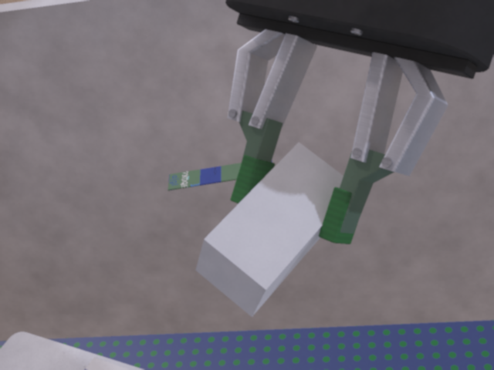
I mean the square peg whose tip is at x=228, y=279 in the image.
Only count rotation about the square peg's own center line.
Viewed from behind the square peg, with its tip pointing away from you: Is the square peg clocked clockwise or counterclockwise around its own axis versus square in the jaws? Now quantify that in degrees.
Counterclockwise, 28.9°
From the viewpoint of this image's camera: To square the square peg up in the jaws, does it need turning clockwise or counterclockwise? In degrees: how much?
Counterclockwise, 28.9°
